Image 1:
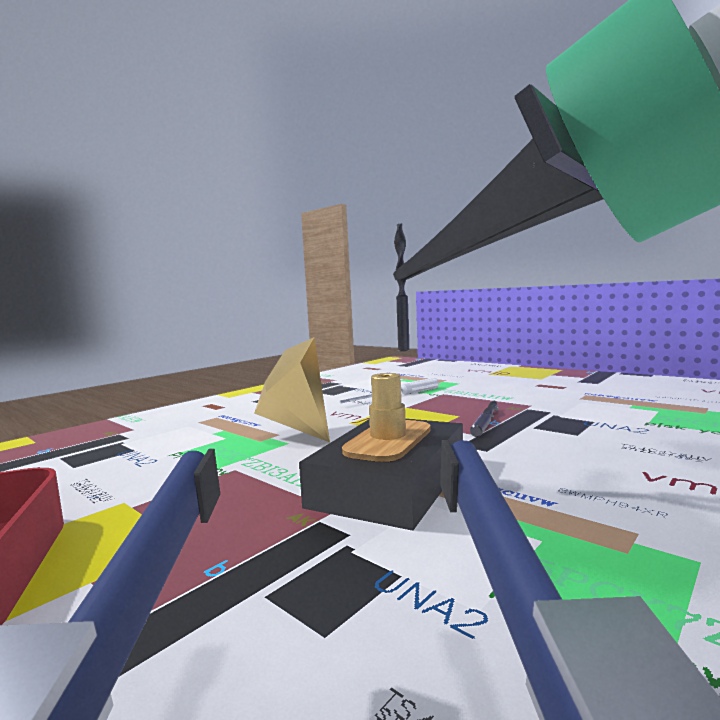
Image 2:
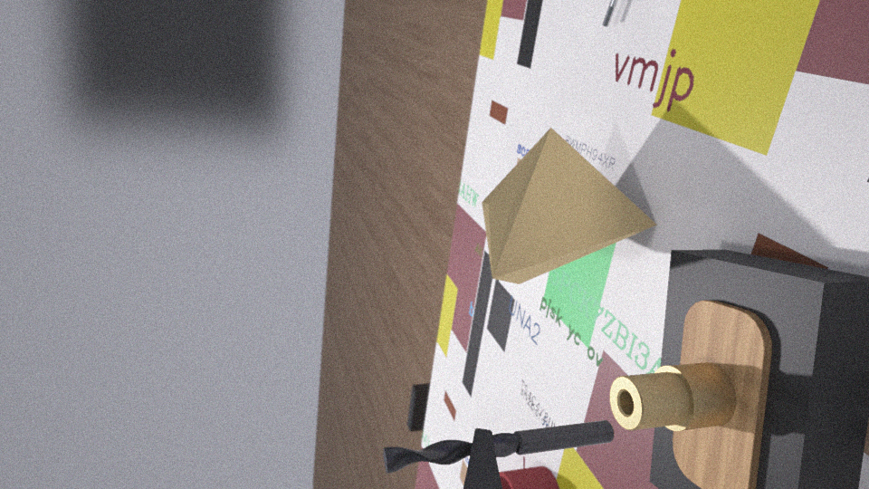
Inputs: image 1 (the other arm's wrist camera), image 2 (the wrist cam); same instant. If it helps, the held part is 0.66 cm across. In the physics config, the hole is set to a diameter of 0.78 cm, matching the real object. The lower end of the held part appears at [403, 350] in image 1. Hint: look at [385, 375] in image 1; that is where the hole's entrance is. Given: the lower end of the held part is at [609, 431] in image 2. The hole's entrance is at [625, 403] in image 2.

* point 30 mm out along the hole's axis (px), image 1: [383, 324]
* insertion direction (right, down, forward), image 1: [0.05, 0.99, 0.15]
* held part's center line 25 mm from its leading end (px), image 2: [535, 440]
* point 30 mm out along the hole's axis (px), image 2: [544, 411]
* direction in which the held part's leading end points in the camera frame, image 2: [0.94, -0.01, 0.33]
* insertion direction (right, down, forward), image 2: [0.94, 0.00, 0.33]
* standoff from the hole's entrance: 15.1 mm
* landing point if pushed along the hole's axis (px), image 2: [650, 425]
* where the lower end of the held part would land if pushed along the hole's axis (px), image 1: [404, 376]
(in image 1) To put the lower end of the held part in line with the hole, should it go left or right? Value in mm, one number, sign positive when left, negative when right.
+11.1
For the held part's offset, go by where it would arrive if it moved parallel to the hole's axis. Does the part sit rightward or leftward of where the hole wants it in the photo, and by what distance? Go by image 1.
Rightward, 11.1 mm
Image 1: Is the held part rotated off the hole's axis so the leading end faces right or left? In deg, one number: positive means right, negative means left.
0
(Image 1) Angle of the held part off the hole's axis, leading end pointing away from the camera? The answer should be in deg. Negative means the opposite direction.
0
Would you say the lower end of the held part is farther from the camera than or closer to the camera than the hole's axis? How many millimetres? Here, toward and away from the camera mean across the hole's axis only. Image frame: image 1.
7.1 mm closer
